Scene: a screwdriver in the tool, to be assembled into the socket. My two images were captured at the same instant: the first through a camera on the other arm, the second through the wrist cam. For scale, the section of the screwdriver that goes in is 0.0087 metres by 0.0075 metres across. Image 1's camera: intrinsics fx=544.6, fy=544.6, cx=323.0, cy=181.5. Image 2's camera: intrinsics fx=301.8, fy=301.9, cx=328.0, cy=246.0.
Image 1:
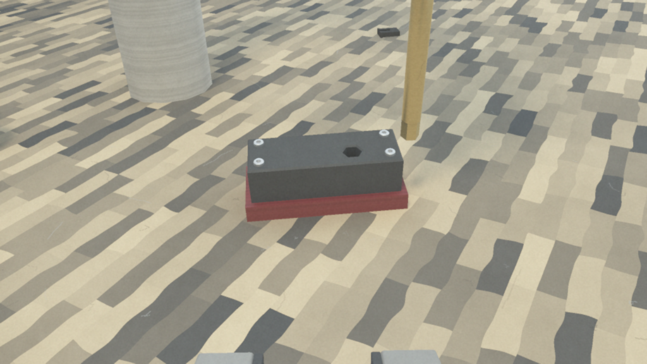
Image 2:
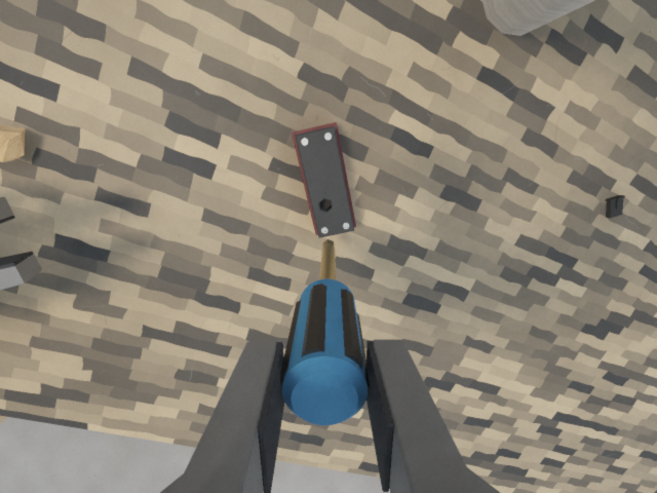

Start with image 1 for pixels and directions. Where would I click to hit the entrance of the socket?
(352, 150)
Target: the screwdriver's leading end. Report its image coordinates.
(409, 136)
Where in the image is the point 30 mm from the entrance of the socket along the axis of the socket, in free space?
(352, 96)
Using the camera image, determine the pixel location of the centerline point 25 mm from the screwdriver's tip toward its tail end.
(413, 90)
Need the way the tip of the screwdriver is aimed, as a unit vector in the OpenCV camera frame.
[0.03, 0.75, 0.66]
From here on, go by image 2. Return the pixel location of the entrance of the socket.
(325, 205)
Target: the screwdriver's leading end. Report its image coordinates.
(328, 244)
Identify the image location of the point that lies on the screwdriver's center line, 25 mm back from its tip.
(328, 257)
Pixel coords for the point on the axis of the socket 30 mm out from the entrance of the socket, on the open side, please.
(326, 215)
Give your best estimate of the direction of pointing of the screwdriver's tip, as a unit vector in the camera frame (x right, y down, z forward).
[0.01, -0.32, 0.95]
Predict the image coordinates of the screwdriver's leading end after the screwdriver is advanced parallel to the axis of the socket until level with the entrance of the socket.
(328, 241)
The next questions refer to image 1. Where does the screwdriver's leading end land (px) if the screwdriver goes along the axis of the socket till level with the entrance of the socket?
(408, 150)
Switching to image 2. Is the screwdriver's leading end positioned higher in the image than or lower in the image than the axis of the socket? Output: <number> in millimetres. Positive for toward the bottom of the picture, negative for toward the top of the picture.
+26
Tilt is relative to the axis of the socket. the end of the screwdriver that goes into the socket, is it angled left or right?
right
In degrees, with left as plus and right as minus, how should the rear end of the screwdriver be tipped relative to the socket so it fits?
-2°
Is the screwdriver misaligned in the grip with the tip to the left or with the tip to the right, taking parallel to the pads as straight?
Right
